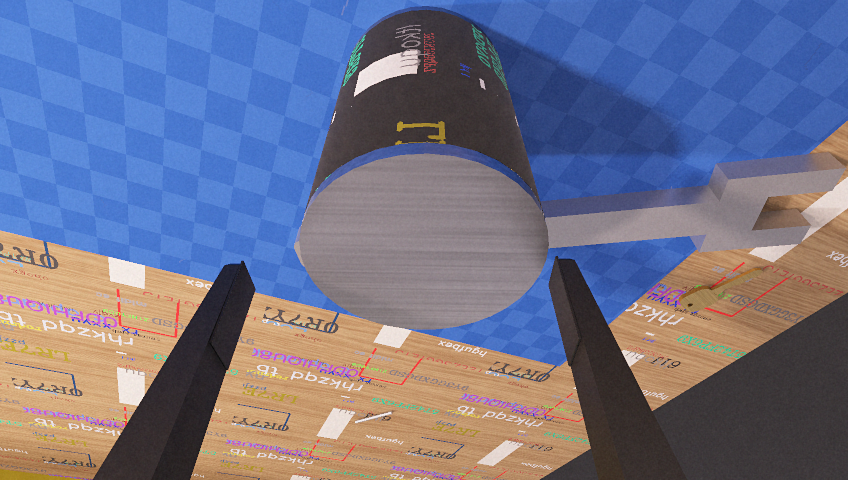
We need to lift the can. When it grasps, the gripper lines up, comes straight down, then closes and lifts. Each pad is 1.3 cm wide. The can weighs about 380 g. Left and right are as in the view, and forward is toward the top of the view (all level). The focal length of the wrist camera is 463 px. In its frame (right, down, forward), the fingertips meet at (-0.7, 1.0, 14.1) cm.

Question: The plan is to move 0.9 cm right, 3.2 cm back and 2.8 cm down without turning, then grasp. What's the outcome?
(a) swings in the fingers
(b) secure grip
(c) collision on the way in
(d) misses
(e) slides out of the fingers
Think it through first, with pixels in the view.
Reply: Open fingertips: (314, 277) and (546, 274)
Their height above the table: 8.4 cm
Way in: clear.
The fingers overlap it by 2.6 cm from their tips.
They meet a corner or a slope.
That's too steep for friction to hold.
Answer: e
